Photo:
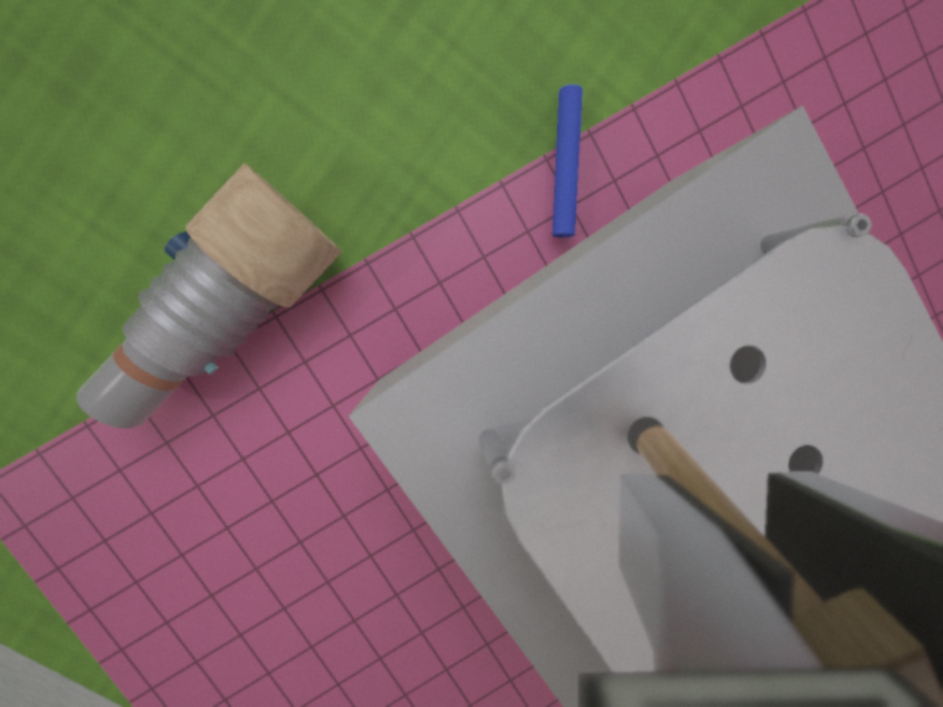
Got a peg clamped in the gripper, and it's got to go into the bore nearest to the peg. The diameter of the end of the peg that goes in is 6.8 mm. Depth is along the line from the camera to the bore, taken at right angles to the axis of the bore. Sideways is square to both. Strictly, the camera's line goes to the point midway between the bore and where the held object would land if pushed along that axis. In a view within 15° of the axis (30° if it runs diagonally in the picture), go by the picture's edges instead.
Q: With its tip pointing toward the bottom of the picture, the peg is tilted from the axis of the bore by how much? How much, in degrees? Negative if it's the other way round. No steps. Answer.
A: -15
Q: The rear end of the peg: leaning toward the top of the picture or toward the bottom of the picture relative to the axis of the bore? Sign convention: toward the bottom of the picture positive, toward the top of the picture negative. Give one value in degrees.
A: 15
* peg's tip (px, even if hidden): x=652, y=439
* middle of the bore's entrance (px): x=646, y=435
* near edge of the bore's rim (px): x=630, y=426
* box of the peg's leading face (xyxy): [640, 428, 665, 450]
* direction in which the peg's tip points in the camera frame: [-0.02, -0.33, 0.94]
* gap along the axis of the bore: 3 mm
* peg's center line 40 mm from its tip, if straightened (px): x=856, y=553
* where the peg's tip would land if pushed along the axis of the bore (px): x=646, y=436
